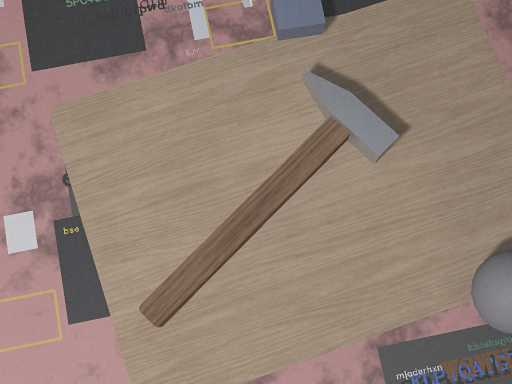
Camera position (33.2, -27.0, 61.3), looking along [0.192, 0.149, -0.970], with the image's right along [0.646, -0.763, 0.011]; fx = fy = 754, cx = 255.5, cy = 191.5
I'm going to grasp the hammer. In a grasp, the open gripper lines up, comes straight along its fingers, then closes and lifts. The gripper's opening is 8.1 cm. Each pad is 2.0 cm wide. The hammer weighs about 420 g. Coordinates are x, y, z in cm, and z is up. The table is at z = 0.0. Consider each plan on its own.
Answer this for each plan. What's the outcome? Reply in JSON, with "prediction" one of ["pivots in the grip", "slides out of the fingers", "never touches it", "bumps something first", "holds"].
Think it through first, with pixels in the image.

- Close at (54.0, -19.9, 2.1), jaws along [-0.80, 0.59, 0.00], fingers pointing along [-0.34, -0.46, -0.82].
Open fingertips: (297, 136) and (391, 115)
Their height above the table: 2.1 cm
Way in: clear.
The fingers overlap it by 1.1 cm from their tips.
They meet a corner or a slope.
That's too steep for friction to hold.
Answer: {"prediction": "slides out of the fingers"}

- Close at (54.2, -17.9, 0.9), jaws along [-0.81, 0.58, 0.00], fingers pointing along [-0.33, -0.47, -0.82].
Open fingertips: (280, 125) and (372, 104)
Their height above the table: 0.9 cm
Way in: clear.
The fingers overlap it by 2.6 cm from their tips.
Width at the pads: 3.8 cm
Once gripped, the pads press on it about 5° from head-on.
Weight: about 420 g
Center of mass: (338, 132)
The pads can hold that.
Answer: {"prediction": "holds"}

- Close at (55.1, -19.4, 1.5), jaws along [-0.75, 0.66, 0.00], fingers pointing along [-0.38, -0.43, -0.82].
Open fingertips: (299, 121) and (394, 108)
Their height above the table: 1.5 cm
Way in: clear.
The fingers overlap it by 1.8 cm from their tips.
Width at the pads: 4.1 cm
Once gripped, the pads press on it about 25° from head-on.
Weight: about 420 g
Center of mass: (338, 132)
That's more twist than the pads can resist.
Answer: {"prediction": "pivots in the grip"}

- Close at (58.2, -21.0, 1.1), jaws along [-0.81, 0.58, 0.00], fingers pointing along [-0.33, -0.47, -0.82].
Open fingertips: (338, 113) and (429, 91)
Their height above the table: 1.1 cm
Way in: a finger hits the hammer at (333, 85).
Answer: {"prediction": "bumps something first"}

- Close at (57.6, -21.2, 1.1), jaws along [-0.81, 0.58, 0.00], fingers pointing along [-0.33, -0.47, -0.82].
Open fingertips: (336, 119) and (428, 98)
Their height above the table: 1.1 cm
Way in: a finger hits the hammer at (329, 92).
Answer: {"prediction": "bumps something first"}

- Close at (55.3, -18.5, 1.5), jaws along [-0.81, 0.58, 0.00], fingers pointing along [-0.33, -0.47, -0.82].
Open fingertips: (294, 118) and (387, 96)
Their height above the table: 1.5 cm
Way in: clear.
The fingers overlap it by 1.9 cm from their tips.
Width at the pads: 3.6 cm
Once gripped, the pads press on it about 5° from head-on.
Weight: about 420 g
Center of mass: (338, 132)
The pads can hold that.
Answer: {"prediction": "holds"}
